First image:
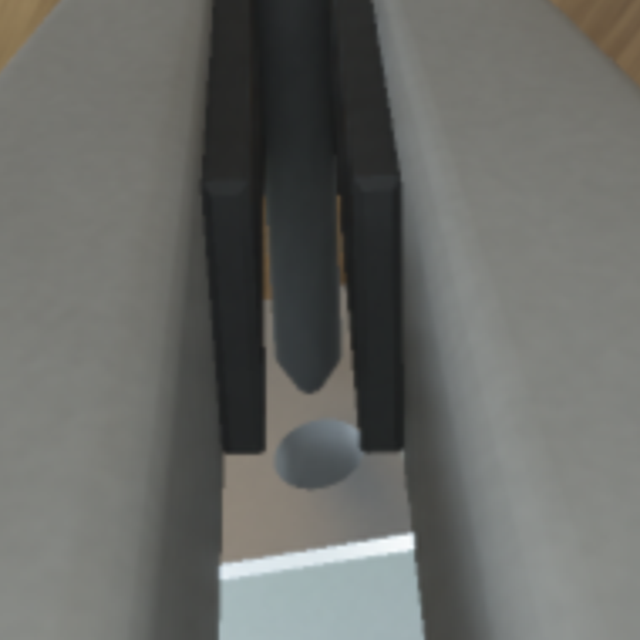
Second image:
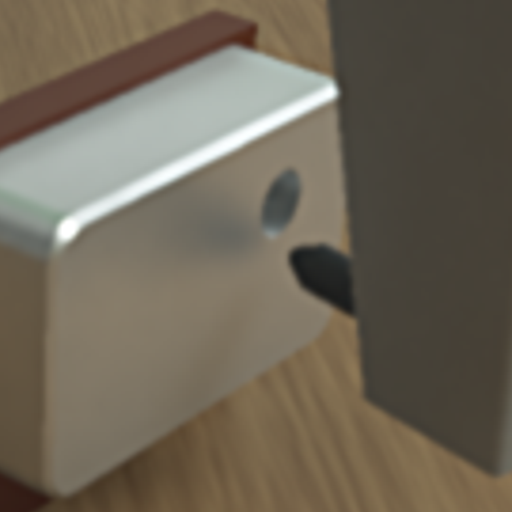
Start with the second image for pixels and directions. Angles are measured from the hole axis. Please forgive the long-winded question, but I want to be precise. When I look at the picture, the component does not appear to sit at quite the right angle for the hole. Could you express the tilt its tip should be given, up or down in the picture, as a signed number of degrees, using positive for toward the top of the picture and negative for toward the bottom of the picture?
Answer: -6°

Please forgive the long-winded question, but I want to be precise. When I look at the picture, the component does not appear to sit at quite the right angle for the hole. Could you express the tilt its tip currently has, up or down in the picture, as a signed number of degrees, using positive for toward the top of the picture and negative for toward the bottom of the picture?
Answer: +6°

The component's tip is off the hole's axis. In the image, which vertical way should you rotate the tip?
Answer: Down

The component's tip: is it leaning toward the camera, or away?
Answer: away

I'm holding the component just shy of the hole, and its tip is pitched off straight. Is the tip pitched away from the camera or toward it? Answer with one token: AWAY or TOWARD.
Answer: AWAY

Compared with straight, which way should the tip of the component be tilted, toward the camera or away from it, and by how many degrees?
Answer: Toward the camera, 10°

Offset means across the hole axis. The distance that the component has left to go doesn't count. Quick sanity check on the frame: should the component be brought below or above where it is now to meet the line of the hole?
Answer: Above

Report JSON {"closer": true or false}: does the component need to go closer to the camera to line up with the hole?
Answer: {"closer": true}

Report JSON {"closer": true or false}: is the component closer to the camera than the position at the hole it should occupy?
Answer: {"closer": false}

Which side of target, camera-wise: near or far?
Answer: Far.
